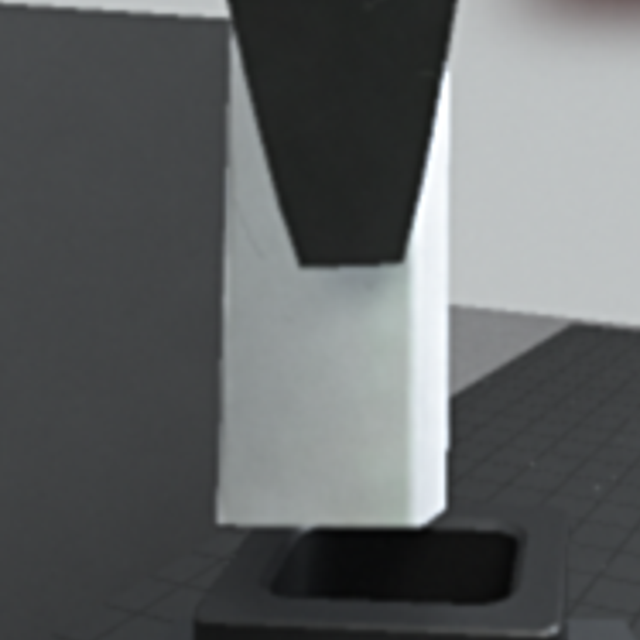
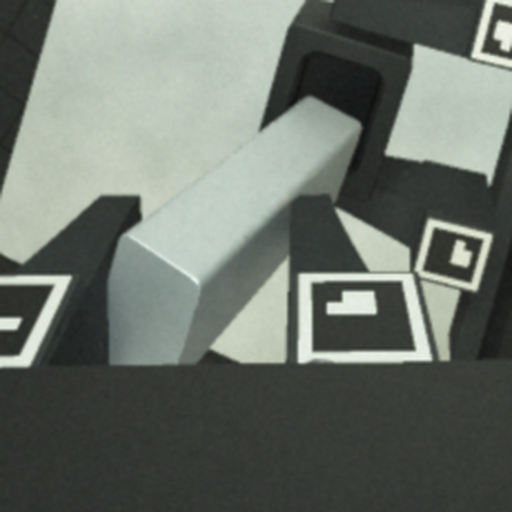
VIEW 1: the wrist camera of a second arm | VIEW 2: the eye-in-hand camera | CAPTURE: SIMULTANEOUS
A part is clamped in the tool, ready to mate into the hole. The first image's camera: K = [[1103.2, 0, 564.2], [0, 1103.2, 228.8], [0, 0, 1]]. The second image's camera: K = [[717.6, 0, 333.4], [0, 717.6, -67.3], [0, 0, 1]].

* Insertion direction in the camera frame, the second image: [0.12, -0.17, 0.98]

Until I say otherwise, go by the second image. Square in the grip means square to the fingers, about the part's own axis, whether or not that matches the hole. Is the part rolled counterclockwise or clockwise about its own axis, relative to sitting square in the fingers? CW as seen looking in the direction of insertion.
Clockwise
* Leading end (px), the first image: x=336, y=515
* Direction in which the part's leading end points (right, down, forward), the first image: [0.01, 0.99, -0.10]
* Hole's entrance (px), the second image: x=329, y=114
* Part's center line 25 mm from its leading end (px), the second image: x=264, y=203
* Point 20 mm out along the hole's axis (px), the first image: x=398, y=381
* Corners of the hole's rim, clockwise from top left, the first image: x=307, y=515, x=521, y=523, x=507, y=601, x=260, y=591

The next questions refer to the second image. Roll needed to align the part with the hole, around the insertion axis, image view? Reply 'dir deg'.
ccw 3

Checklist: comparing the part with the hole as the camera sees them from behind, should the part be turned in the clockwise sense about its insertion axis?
No
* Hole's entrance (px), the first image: x=399, y=555
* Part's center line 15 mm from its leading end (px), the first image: x=338, y=377
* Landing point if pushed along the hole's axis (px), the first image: x=336, y=553

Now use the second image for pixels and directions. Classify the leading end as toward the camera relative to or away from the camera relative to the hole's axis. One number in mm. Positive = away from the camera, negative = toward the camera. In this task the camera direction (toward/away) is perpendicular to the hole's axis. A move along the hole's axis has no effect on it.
7.0

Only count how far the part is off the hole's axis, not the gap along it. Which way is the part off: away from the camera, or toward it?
away
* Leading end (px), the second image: x=319, y=151
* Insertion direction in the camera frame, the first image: [-0.02, 0.98, 0.18]
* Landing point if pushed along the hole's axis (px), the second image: x=322, y=141

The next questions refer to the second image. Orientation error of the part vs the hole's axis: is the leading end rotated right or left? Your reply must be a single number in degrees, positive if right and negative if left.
16

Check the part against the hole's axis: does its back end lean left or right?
Left

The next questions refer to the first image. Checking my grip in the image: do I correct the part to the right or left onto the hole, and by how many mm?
Right, 6.8 mm
